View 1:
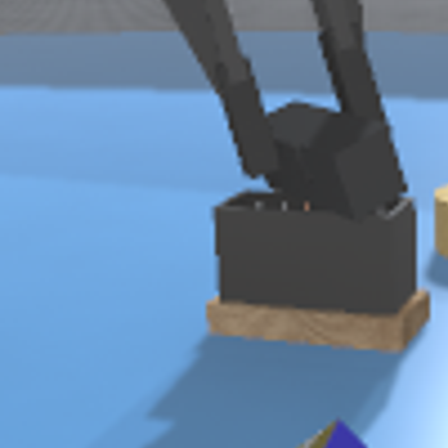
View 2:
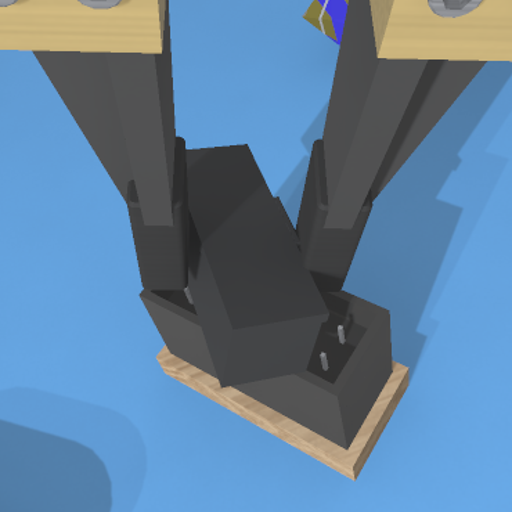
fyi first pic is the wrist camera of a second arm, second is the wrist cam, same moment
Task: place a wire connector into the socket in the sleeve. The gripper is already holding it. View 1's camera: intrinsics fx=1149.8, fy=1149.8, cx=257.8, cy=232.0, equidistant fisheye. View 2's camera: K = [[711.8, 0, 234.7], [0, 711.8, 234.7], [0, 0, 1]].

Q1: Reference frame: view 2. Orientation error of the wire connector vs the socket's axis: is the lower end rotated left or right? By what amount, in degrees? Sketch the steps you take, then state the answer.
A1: Lower end at (229, 290)
10 mm back along its center line: (236, 251)
If it were straight, that would be at (217, 257)
The difference has a component of 19.3 px right
At about 5.92 px/mm, that's 19.3 / 5.92 = 3.3 mm
Its rear end leans asin(3.3 / 10) = 19° that way, so its lower end points left
So: left, 19°
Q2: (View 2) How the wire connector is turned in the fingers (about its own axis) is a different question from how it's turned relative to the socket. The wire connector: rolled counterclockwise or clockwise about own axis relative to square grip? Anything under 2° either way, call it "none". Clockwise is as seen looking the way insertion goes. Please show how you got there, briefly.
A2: Across its lower end, its midline runs from (190, 296) to (267, 284)
Square in the fingers, that would run from (189, 287) to (269, 293)
So it's rolled about 16° counterclockwise
So: counterclockwise
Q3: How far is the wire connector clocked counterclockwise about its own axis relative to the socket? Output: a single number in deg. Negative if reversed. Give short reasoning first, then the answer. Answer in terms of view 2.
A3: Across its lower end, its midline runs from (190, 296) to (267, 284)
Matched to the socket, that would run from (205, 314) to (251, 267)
So it's rolled about 39° clockwise
So: -39
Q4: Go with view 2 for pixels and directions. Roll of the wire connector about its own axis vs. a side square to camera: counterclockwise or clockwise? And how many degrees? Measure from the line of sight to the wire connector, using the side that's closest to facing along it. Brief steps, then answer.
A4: Across its lower end, its midline runs from (190, 296) to (267, 284)
Square to the camera, that would run from (189, 283) to (269, 297)
So it's rolled about 24° counterclockwise
So: counterclockwise, 24°
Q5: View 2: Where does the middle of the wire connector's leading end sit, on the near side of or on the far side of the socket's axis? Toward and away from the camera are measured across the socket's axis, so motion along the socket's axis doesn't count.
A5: far side
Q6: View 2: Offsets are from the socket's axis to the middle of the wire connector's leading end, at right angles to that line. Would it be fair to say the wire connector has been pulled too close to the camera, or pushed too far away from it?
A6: pushed
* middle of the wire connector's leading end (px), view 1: (335, 189)
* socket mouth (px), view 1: (314, 202)
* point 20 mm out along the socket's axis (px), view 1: (310, 115)
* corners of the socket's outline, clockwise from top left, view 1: (222, 205), (248, 190), (406, 198), (386, 214)
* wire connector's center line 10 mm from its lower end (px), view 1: (321, 151)
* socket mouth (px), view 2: (258, 302)
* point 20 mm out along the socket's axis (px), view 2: (236, 234)
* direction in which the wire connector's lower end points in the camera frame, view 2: [-0.12, 0.70, 0.70]
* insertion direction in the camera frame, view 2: [0.19, 0.61, 0.77]
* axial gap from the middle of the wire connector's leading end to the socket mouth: 2.7 mm
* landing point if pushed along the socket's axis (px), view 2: (232, 298)
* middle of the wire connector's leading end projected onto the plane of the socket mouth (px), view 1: (335, 201)
